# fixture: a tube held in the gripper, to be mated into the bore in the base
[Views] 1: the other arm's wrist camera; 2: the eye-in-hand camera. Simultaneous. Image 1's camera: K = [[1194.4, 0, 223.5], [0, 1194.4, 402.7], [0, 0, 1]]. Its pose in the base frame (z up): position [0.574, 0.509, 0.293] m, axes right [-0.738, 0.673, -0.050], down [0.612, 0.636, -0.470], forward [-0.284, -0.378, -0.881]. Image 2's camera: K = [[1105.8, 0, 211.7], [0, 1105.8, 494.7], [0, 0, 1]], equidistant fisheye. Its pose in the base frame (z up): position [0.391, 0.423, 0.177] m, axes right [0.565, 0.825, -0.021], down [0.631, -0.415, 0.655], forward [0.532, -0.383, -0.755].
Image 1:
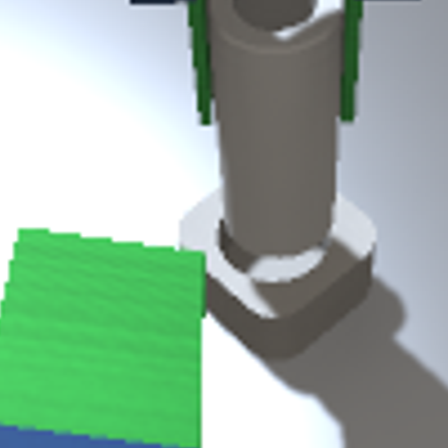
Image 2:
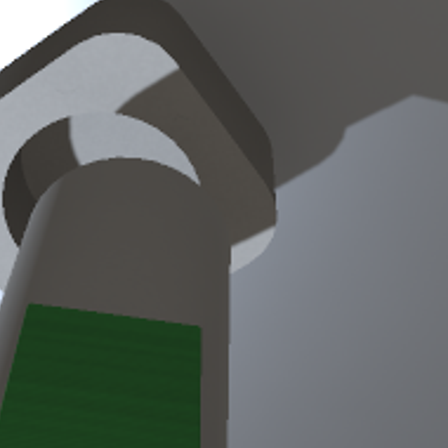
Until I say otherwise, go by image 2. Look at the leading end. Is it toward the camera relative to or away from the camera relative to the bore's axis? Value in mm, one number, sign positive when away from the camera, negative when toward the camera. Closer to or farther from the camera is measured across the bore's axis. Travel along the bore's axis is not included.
-2.1
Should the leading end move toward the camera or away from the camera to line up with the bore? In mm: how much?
away, 2.1 mm
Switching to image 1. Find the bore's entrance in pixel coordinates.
x=273, y=234
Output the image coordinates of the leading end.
x=279, y=213
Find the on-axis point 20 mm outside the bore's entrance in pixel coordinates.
x=272, y=189
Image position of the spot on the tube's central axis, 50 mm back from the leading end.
x=276, y=77
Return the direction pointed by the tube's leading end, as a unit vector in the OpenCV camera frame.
[0.05, 0.47, 0.88]
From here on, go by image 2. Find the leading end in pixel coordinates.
x=127, y=251
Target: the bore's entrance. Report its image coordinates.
x=101, y=205
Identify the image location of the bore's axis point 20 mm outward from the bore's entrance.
x=86, y=268
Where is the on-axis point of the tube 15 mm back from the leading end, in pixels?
x=117, y=306
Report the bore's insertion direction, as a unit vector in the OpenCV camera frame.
[0.02, -0.66, 0.76]
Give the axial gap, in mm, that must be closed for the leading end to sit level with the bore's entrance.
16.6 mm
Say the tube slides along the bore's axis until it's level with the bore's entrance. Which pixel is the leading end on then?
x=136, y=200
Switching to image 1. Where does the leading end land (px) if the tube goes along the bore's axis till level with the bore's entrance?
x=279, y=249
